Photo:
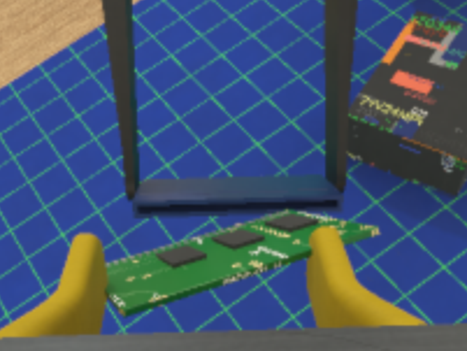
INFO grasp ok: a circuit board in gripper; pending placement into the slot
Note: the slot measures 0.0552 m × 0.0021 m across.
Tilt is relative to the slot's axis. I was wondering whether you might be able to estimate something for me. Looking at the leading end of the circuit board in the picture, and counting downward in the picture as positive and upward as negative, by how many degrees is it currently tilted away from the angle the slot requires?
+8.1°

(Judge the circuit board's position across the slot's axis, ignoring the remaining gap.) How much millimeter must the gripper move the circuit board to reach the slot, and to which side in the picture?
12.3 mm to the right

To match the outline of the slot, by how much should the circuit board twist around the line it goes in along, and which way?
Clockwise, 9.7°.

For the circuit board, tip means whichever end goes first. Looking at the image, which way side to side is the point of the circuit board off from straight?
Left

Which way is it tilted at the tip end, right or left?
left

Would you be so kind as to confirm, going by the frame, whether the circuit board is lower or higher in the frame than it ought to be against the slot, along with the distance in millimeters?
Lower, 4.8 mm

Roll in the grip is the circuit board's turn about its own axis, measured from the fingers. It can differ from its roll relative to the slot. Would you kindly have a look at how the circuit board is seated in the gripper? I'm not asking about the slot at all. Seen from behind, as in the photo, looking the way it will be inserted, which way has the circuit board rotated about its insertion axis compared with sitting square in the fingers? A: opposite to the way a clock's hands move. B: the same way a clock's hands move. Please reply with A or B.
A
